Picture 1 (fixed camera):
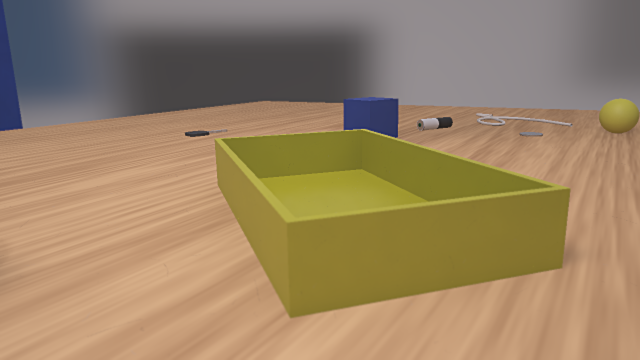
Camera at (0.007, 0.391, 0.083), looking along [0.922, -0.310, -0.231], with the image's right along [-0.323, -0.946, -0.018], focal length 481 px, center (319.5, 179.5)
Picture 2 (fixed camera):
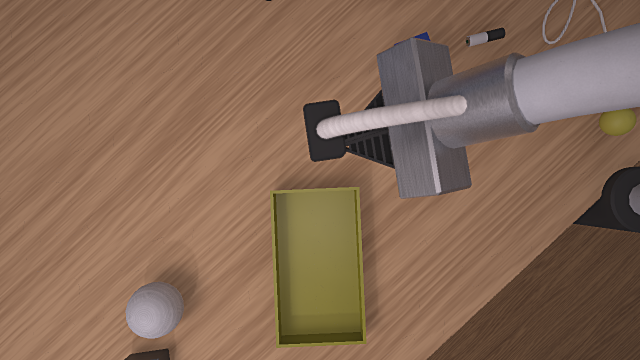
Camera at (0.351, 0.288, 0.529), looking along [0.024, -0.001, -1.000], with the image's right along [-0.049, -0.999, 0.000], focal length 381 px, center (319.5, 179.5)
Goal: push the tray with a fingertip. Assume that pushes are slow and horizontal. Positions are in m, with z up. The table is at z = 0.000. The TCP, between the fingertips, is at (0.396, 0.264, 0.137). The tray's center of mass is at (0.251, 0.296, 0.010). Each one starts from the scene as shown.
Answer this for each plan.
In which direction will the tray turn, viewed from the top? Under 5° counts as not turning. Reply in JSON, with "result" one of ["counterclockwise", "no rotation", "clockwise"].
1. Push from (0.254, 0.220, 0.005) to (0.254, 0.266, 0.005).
{"result": "no rotation"}
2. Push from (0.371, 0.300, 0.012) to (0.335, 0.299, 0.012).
{"result": "no rotation"}
